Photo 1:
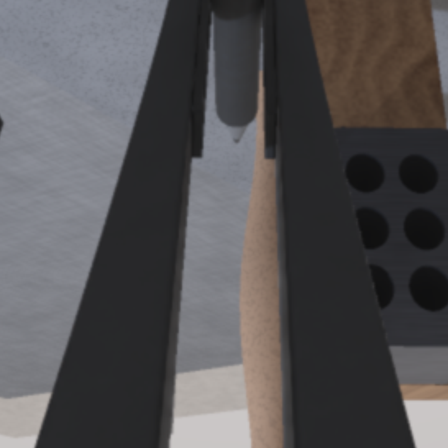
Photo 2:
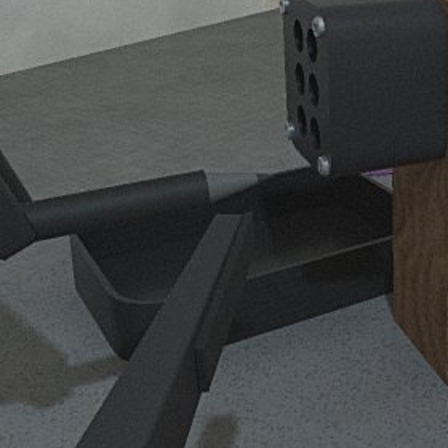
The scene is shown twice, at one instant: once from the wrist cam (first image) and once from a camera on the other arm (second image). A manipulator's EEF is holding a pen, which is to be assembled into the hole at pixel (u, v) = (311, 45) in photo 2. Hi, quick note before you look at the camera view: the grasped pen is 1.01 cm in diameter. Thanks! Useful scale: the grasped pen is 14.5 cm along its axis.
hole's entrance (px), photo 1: [372, 287]
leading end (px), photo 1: [236, 141]
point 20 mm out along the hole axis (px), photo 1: [383, 261]
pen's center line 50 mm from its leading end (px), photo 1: [237, 35]
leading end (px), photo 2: [272, 175]
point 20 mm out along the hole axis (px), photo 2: [247, 51]
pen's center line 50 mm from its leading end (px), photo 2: [78, 212]
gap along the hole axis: 23 mm
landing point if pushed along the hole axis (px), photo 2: [351, 163]
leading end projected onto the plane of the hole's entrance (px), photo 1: [235, 177]

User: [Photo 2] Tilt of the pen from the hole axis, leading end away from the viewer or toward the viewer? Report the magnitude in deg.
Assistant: 0 degrees

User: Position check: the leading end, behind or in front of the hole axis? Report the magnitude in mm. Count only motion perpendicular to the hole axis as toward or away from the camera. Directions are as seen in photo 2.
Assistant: in front, 25 mm

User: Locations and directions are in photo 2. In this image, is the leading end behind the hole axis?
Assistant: no

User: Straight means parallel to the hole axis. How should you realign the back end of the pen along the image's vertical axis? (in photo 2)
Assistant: Tilt it up

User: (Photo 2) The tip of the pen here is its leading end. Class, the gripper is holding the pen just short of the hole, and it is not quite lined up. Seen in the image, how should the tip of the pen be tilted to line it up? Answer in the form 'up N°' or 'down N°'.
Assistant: down 2°
